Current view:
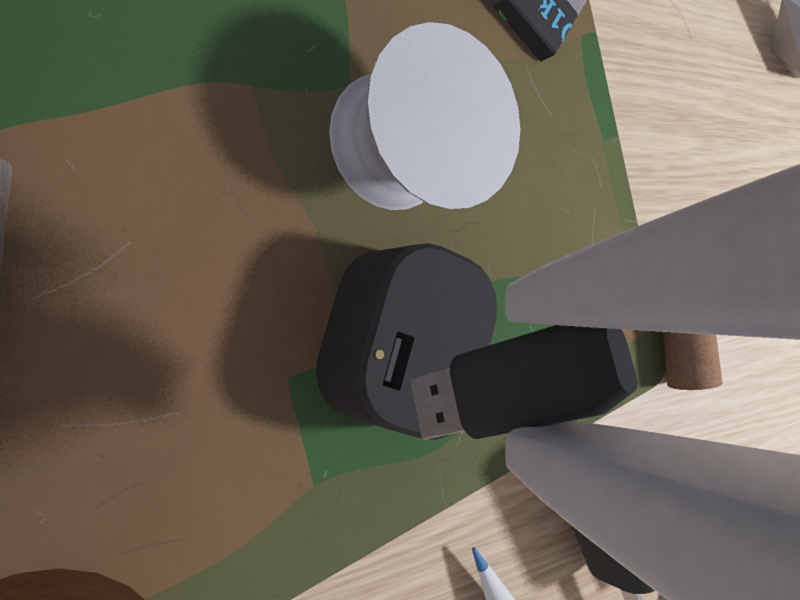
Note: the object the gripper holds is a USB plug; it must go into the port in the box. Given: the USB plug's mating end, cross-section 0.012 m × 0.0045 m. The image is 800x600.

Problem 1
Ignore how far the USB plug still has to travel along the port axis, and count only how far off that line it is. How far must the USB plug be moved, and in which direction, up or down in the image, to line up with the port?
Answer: 8.7 mm up

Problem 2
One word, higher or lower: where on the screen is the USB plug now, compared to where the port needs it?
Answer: lower

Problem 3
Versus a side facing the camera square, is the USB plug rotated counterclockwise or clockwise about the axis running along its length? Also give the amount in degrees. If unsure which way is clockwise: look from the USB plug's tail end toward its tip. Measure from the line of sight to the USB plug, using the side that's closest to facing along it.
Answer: Clockwise, 3°

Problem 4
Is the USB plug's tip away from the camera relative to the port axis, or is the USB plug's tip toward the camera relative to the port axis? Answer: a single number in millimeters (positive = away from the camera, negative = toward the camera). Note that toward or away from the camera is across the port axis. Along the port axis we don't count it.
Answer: -1.0

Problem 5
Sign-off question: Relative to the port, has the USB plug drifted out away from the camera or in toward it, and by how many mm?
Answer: In toward the camera, 1.0 mm

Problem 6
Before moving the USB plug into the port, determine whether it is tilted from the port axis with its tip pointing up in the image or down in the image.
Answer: Down

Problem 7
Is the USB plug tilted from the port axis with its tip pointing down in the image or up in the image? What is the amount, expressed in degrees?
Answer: Down, 19°

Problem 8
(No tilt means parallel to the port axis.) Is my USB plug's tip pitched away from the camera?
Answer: No.

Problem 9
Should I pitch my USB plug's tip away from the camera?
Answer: Yes.

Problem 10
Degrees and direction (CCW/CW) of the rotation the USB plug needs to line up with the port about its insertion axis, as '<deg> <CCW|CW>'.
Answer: 20 CW

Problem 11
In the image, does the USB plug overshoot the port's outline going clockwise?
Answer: No.

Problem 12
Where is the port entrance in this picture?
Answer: (398, 361)

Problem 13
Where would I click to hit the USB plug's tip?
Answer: (422, 408)

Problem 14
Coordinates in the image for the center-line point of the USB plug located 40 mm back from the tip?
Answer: (608, 361)

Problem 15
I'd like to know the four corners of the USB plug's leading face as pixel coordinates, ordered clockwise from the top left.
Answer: (408, 379), (423, 377), (436, 437), (421, 440)

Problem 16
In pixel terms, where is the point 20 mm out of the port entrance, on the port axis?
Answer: (452, 368)

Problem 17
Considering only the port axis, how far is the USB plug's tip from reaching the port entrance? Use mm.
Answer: 13.8 mm

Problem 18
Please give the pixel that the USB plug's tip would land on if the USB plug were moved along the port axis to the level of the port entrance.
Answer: (387, 399)
